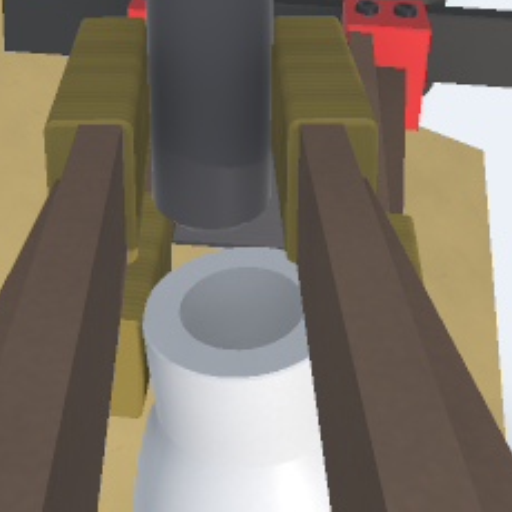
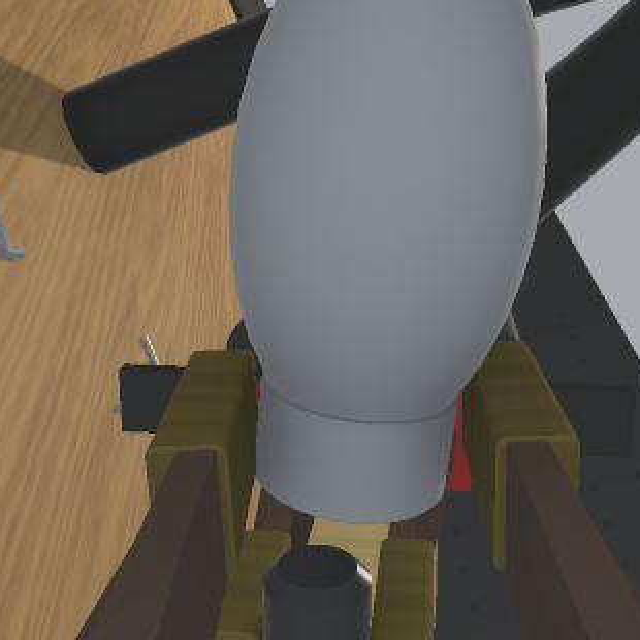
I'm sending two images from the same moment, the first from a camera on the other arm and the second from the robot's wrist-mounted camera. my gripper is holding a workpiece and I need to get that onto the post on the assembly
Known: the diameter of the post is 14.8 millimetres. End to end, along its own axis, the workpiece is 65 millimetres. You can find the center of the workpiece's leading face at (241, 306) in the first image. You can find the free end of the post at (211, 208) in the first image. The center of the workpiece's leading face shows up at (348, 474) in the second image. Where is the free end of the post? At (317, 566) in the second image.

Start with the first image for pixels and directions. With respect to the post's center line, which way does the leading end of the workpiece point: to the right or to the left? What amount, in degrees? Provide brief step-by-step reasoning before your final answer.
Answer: Leading end at (241, 306)
30 mm back along its center line: (263, 483)
If it were straight, that would be at (241, 482)
The difference has a component of 21.3 px to the right
At about 7.27 px/mm, that's 21.3 / 7.27 = 2.9 mm
Its rear end leans asin(2.9 / 30) = 6° that way, so its leading end points to the left
=> Left, 6°
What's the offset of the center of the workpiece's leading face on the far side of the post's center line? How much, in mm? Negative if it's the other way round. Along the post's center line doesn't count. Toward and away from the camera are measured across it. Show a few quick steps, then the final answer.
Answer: Leading end at (241, 306), post at (211, 208)
Gap along the axis ≈ 11.5 mm
Pushed straight on, it lands at (241, 229)
Its miss has a component of 21.5 px nearer to the camera
Scale that way ≈ 4.62 px/mm
Offset = 21.5 / 4.62 = 4.7 mm
=> -4.7
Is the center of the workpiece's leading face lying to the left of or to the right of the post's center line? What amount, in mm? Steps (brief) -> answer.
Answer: Leading end at (241, 306), post at (211, 208)
Gap along the axis ≈ 11.5 mm
Pushed straight on, it lands at (241, 229)
Its miss has a component of 30.2 px to the right
Scale that way ≈ 8.01 px/mm
Offset = 30.2 / 8.01 = 3.8 mm
=> Right, 3.8 mm
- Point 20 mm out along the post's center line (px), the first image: (213, 334)
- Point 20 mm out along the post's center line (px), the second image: (317, 430)
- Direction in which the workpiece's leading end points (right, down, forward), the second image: [-0.10, 0.94, 0.32]
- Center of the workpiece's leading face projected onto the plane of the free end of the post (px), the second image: (347, 549)
